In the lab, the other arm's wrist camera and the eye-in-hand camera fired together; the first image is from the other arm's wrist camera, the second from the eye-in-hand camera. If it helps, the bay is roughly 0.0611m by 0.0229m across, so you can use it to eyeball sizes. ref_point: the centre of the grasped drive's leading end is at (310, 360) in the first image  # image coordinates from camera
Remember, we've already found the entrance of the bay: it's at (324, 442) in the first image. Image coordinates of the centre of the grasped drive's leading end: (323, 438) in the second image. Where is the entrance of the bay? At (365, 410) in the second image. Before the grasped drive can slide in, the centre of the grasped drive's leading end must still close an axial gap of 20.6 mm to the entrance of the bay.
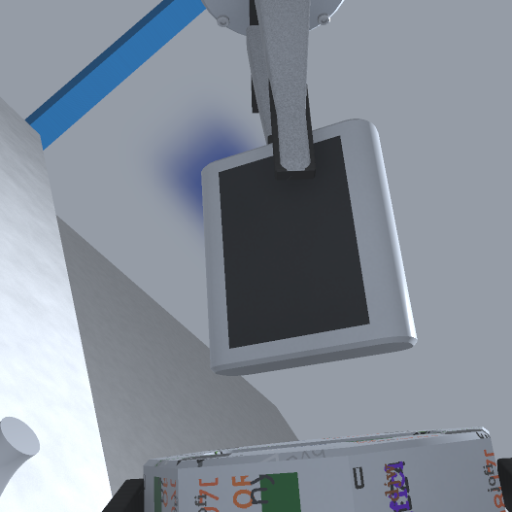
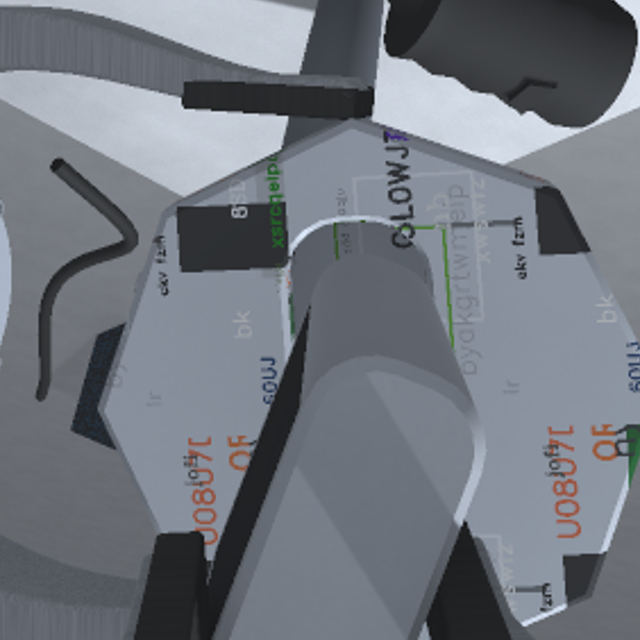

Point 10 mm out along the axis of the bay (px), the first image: (320, 402)
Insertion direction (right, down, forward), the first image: [0.09, 0.94, -0.32]
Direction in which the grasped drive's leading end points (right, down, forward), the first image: [0.10, 0.93, -0.35]
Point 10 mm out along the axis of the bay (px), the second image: (364, 429)
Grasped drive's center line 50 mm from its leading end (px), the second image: (317, 586)
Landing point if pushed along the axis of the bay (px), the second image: (328, 398)
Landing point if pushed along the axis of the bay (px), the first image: (319, 443)

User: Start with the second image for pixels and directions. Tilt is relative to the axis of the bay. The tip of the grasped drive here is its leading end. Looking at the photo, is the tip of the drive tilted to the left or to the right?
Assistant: To the left.

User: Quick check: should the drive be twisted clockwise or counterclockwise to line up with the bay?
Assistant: counterclockwise

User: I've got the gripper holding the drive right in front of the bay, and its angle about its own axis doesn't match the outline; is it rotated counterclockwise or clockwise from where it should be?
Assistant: It's rotated 25° clockwise from where it should be.

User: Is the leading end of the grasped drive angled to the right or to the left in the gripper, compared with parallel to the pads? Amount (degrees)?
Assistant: Right, 3 degrees

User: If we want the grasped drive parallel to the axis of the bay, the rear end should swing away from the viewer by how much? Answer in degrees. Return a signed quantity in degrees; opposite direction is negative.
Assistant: +1

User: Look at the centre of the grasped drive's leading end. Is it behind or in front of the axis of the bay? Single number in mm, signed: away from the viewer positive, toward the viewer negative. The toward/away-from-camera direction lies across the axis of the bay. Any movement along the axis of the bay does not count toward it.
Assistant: -1

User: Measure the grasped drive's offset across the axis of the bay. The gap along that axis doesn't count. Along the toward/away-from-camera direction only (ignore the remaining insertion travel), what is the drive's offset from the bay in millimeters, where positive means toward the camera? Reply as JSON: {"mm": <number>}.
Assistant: {"mm": 1}

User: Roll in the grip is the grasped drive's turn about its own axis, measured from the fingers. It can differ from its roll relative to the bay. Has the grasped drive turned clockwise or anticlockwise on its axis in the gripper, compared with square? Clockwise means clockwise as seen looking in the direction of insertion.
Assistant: Clockwise

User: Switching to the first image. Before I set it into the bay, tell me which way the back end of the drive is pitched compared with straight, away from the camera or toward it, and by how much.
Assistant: Away from the camera by 2°
